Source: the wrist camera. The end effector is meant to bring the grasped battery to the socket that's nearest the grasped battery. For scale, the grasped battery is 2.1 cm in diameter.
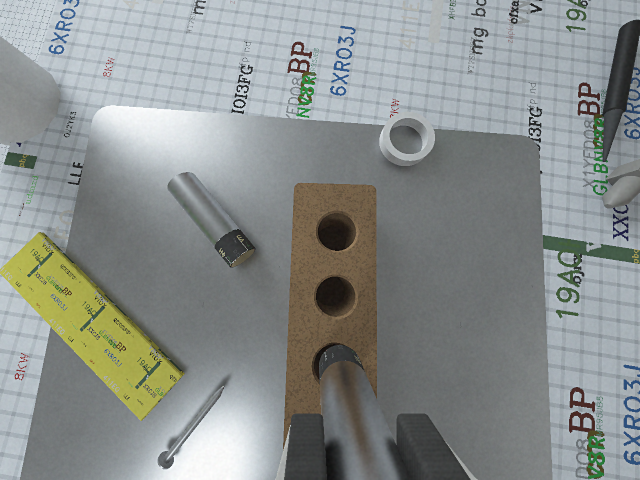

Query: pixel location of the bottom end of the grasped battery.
[339, 365]
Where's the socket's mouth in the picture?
[334, 366]
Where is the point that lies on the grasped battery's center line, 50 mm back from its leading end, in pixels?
[359, 451]
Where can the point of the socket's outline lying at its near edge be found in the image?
[329, 345]
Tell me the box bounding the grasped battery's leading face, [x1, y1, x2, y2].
[318, 344, 360, 387]
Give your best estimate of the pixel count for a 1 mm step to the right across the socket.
1.9
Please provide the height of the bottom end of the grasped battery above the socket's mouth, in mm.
5 mm
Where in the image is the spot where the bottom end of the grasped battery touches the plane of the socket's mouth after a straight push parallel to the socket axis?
[338, 362]
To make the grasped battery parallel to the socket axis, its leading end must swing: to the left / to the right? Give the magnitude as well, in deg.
Left, 2 degrees
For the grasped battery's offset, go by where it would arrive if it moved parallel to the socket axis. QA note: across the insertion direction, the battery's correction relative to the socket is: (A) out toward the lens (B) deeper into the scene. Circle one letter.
B
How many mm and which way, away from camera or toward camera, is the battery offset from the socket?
1 mm toward the camera.
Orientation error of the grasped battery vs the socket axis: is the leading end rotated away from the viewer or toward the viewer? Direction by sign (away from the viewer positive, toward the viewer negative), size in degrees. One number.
-5
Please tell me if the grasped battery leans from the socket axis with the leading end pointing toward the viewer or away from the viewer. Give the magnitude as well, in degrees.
Toward, 5 degrees
